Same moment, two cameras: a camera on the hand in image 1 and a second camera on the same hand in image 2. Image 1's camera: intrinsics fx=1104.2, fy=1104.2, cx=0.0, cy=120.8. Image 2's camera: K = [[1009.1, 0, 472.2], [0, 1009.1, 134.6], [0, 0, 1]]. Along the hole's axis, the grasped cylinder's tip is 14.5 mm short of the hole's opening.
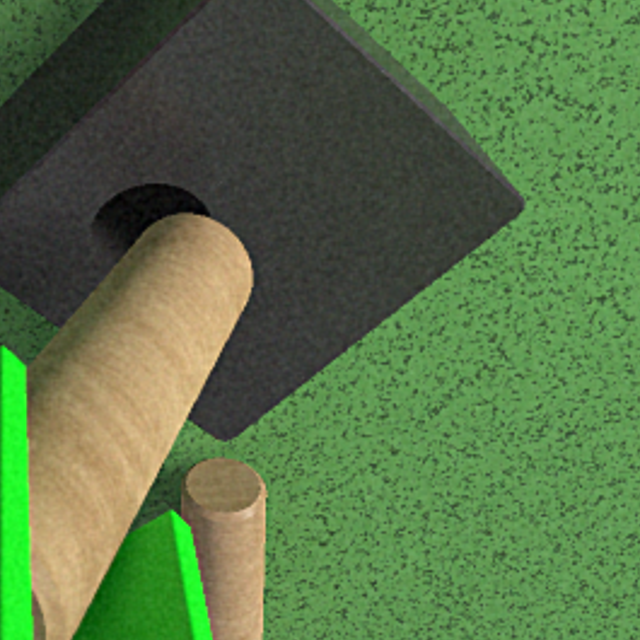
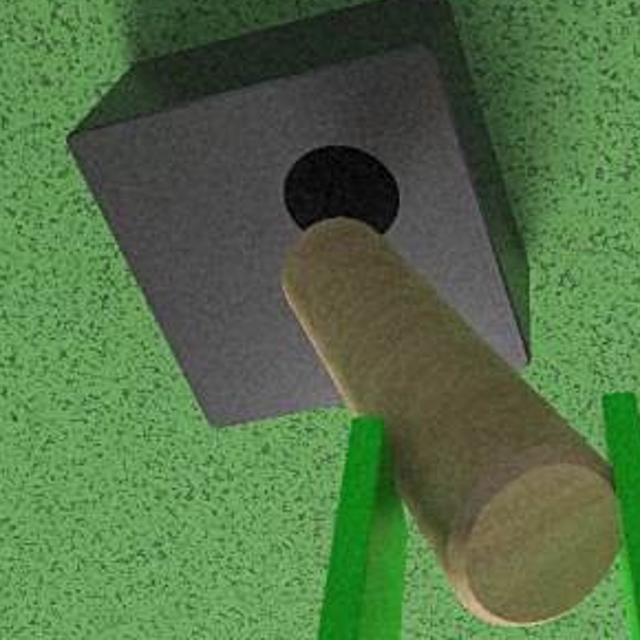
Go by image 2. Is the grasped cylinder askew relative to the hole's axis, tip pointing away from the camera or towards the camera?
Away

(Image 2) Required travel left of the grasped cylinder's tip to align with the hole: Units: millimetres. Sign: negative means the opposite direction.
2.5

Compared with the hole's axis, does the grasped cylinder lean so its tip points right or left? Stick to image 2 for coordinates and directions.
Left

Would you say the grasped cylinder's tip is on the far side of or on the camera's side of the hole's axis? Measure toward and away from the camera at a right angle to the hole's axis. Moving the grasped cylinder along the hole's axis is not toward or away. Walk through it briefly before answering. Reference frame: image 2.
Image 2: tip at (335, 269), hole at (341, 197)
Image 1: tip at (193, 268), hole at (151, 237)
Let g be the gap along the axis, d the offset away from image 2's camera, and s the offset to the right in image 2
s ≈ 2.5 mm
In image 2 it looks 11.8 mm out along the axis: 0.52 g + 0.85 d - 0.01 s = 11.8
In image 1 it looks 5.1 mm across the axis (right is positive): 1.0 d + 0.01 s = 5.1
Solving: g = 14.4 mm, d = 5.1 mm
Answer: Far side
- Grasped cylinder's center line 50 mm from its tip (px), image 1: (87, 424)
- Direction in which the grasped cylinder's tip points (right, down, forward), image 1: [0.40, -0.24, 0.89]
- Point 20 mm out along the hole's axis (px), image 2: (322, 259)
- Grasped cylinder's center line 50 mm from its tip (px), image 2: (429, 392)
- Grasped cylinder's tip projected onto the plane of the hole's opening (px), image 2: (348, 224)
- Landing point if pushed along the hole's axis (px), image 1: (178, 217)

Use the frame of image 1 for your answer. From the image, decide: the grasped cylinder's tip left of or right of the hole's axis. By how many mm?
Right, 5.2 mm

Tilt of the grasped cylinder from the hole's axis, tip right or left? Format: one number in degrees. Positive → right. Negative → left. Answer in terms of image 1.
20

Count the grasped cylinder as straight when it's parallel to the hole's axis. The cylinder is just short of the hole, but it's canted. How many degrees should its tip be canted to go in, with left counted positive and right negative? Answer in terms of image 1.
+20°
